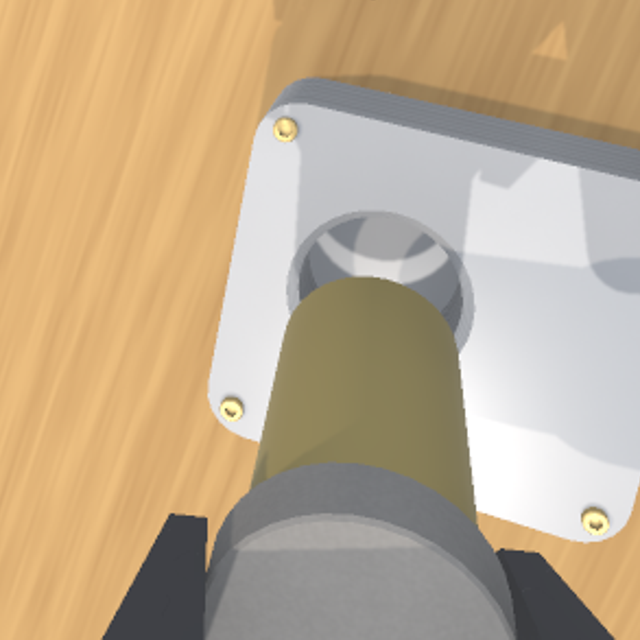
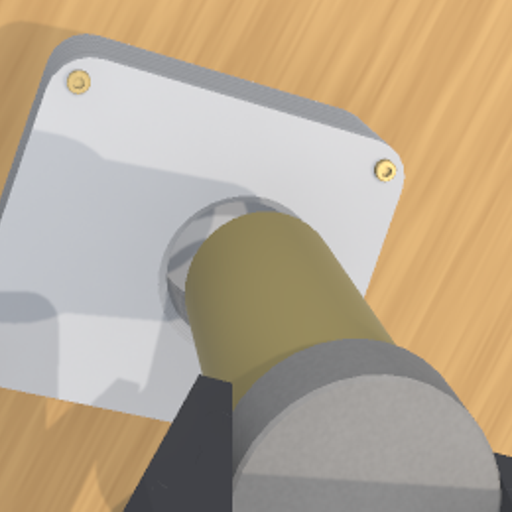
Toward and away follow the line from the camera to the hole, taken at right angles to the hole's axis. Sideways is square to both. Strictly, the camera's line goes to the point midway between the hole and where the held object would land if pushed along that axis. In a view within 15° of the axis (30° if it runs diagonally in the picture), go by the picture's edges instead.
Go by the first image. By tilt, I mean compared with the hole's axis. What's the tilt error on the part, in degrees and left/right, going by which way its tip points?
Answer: 2° left
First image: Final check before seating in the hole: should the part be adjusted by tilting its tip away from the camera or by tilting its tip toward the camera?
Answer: It should be adjusted by tilting its tip 2° away from the camera.
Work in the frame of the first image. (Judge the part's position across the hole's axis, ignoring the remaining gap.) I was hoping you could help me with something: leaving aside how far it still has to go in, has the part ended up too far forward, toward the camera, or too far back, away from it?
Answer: back
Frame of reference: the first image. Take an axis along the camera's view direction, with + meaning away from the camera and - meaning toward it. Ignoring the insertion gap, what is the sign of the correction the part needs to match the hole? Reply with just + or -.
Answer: -
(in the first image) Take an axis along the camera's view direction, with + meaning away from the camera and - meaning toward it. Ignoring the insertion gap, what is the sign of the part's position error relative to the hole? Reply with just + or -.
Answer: +
